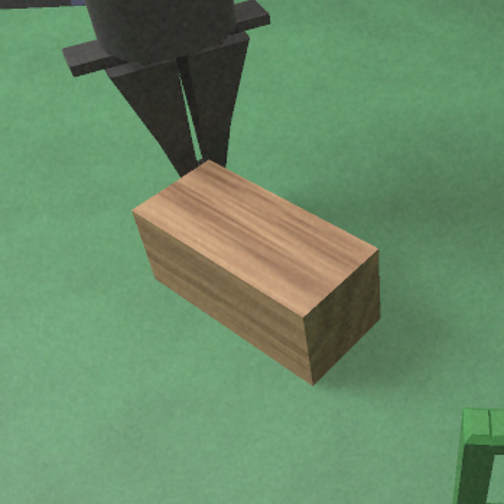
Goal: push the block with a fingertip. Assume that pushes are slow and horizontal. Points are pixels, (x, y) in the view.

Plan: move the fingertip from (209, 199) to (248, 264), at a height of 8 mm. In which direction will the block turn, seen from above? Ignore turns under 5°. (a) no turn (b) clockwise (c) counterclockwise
a
